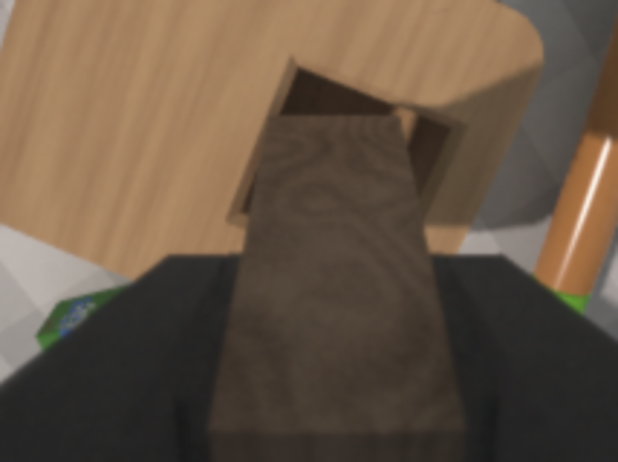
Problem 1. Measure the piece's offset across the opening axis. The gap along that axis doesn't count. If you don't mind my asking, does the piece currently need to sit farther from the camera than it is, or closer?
farther
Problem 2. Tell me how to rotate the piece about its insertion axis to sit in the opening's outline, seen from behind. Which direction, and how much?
Clockwise, 22 degrees
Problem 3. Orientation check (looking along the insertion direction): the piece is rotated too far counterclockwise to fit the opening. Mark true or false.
True
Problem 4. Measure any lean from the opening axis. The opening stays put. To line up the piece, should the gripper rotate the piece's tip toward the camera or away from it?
Rotate the tip 6° away from the camera.
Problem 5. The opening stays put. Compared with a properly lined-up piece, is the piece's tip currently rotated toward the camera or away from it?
The tip is rotated 6° toward the camera.
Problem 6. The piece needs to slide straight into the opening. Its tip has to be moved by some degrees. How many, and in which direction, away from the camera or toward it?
6 degrees, away from the camera.
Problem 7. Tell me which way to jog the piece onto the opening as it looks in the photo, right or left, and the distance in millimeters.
Right, 1.7 millimeters
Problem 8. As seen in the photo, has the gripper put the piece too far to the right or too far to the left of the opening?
It has put it too far to the left.
